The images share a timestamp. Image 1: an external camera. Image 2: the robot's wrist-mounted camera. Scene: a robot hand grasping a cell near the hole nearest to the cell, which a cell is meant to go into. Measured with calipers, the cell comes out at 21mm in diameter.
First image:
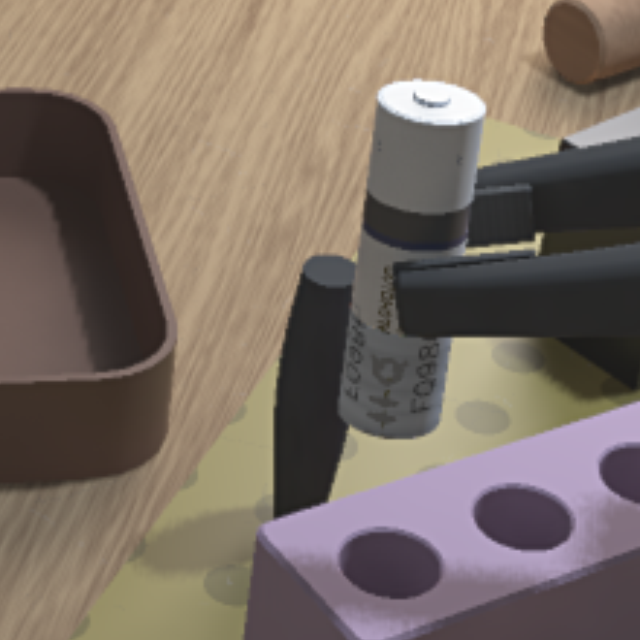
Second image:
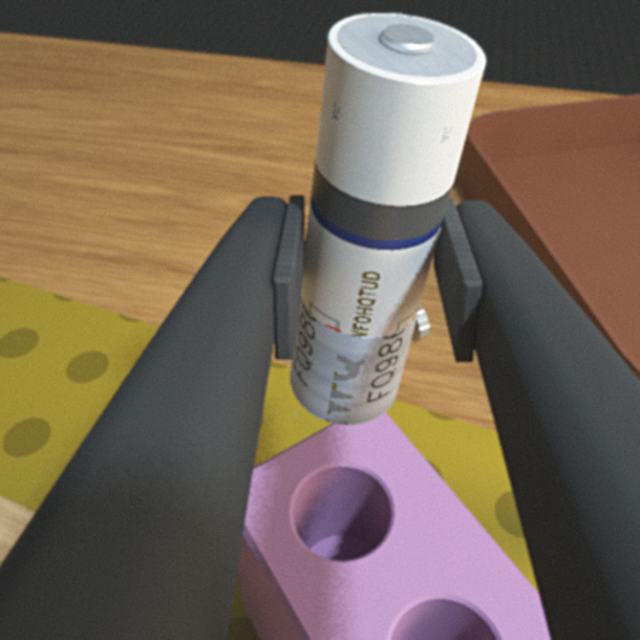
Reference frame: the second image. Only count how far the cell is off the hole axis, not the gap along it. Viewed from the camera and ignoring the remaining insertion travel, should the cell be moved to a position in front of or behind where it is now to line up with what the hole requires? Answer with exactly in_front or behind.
in_front
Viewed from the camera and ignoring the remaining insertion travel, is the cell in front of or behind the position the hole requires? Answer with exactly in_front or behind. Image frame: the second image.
behind
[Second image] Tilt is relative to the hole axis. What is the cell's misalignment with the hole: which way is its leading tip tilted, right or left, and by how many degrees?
Left, 7 degrees
